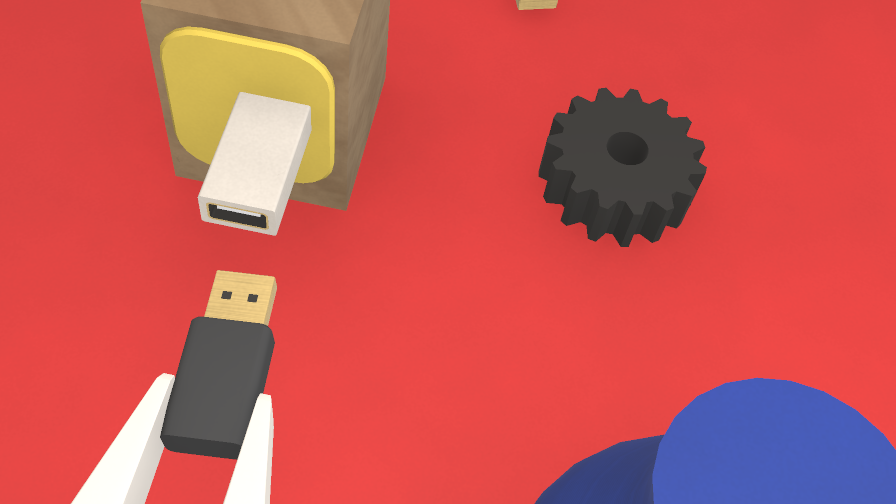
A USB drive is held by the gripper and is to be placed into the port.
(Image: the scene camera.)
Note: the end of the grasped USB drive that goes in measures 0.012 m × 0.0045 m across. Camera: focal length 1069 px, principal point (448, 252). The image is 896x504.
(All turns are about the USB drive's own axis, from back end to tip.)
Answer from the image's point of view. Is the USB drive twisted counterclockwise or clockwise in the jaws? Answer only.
counterclockwise
